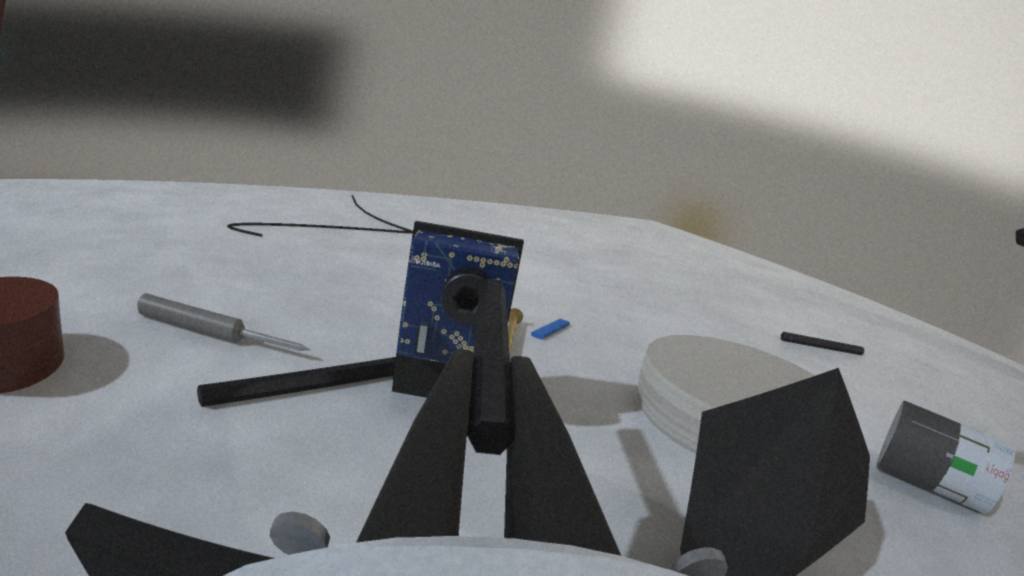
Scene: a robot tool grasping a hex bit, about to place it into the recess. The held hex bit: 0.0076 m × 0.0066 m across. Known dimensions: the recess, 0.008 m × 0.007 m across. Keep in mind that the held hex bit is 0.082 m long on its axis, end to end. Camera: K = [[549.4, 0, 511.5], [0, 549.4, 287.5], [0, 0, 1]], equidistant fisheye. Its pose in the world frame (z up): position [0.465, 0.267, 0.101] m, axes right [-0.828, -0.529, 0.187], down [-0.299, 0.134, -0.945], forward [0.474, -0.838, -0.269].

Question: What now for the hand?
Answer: Turn the hex bit 3° clockwise, as seen from its rear end. Shift the hex bit 0.7 cm left and 0.6 cm to the far side. Then guide it straight in.

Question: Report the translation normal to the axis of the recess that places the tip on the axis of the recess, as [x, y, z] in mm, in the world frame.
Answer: [5.4, 3.7, -6.4]

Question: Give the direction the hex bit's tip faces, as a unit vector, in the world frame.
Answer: [0.56, -0.83, -0.01]

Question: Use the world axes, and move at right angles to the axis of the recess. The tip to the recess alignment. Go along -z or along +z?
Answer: -z
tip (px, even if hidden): (492, 289)
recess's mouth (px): (467, 300)
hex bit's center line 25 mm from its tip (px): (492, 316)
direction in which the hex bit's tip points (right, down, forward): [-0.03, -0.27, 0.96]
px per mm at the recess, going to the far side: 3.1
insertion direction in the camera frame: [-0.03, -0.28, 0.96]
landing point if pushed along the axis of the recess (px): (492, 283)
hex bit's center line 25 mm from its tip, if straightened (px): (492, 318)
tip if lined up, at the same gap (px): (466, 306)
